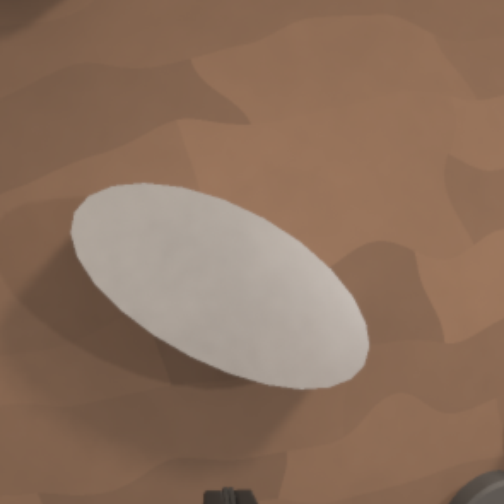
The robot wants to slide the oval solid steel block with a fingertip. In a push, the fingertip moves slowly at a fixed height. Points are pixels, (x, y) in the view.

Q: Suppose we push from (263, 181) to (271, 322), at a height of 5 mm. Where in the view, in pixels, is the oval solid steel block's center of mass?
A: (223, 285)

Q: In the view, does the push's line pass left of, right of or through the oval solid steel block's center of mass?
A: Right of it

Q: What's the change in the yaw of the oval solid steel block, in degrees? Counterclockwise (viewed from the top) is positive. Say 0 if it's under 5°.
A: -36
